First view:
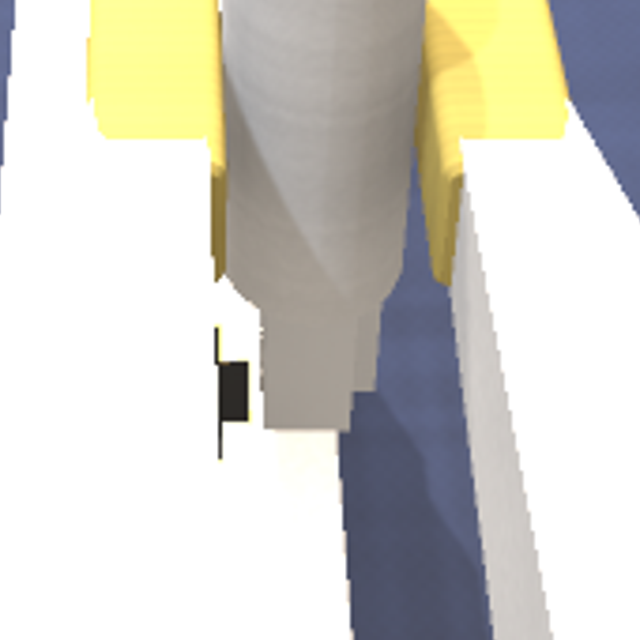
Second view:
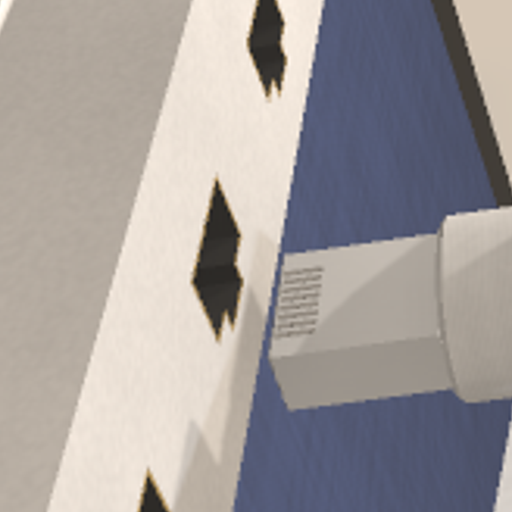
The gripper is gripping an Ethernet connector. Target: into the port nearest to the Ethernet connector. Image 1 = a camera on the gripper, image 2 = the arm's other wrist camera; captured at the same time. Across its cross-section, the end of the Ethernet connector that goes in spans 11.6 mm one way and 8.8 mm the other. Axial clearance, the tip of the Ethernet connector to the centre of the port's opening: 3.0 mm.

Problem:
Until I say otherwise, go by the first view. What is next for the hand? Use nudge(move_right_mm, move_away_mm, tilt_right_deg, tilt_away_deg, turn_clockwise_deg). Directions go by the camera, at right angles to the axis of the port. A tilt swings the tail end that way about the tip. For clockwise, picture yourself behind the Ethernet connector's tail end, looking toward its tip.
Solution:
nudge(-9.8, -0.2, -2, -1, 0)
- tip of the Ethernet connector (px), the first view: (301, 366)
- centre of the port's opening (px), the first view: (177, 392)
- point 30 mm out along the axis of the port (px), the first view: (166, 134)
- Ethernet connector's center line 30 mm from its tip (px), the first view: (316, 97)
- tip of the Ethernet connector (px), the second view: (284, 331)
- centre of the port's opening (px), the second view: (217, 257)
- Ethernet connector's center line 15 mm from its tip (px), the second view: (451, 308)
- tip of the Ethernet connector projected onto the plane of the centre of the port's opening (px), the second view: (251, 336)
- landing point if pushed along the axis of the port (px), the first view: (301, 389)

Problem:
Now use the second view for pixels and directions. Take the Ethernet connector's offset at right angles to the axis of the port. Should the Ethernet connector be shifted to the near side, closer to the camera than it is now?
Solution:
Yes

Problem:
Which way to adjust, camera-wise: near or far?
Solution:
Near.

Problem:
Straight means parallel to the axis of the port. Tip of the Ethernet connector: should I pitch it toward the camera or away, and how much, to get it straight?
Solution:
Away, 2°

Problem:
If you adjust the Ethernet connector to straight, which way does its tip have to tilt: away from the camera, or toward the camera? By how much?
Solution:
Away from the camera, 2 degrees

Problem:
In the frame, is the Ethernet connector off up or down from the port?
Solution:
down
